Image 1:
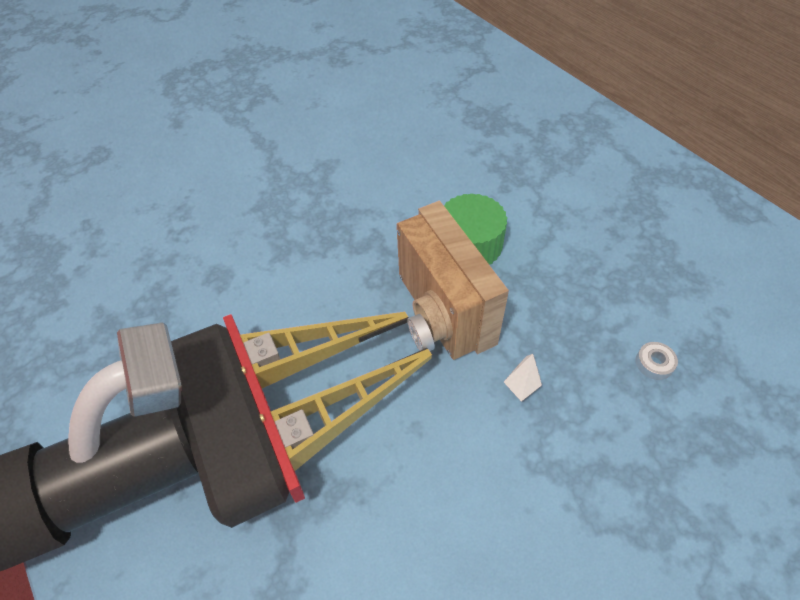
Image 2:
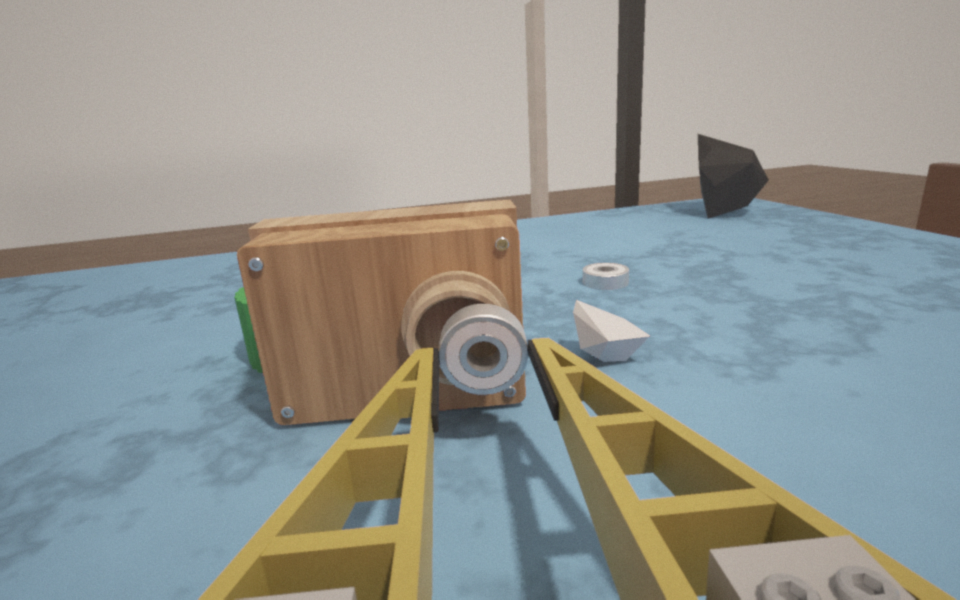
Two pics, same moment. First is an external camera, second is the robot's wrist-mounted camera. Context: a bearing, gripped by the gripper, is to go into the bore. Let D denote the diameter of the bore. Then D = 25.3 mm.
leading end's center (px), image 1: (426, 331)
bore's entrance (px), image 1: (423, 321)
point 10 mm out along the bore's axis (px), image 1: (409, 327)
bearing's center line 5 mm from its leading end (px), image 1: (419, 334)
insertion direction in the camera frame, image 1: [0.89, -0.38, 0.23]
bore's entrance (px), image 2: (458, 339)
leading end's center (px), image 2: (482, 343)
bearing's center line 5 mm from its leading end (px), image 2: (483, 351)
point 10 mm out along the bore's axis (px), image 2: (459, 354)
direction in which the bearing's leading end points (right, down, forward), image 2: [-0.01, -0.37, 0.93]
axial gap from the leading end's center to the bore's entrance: 1 mm
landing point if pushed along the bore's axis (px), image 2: (482, 341)
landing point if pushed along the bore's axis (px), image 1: (428, 330)

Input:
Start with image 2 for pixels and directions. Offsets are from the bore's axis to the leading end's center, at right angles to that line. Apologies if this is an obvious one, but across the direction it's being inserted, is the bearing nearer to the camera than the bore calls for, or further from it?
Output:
further

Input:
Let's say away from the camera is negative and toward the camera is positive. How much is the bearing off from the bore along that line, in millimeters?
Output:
-2 mm

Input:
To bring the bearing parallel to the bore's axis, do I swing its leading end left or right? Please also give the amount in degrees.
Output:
3 degrees left

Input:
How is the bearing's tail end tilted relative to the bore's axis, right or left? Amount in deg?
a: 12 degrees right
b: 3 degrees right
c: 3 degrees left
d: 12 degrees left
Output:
c

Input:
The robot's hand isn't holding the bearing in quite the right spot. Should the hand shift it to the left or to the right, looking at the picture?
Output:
It should shift it to the left.

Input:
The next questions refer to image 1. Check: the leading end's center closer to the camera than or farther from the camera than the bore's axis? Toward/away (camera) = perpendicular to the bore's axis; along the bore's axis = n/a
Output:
closer

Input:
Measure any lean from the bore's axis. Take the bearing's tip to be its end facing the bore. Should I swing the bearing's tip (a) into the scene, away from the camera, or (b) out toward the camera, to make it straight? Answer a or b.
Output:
a

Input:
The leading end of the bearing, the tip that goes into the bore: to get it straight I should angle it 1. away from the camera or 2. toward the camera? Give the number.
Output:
1
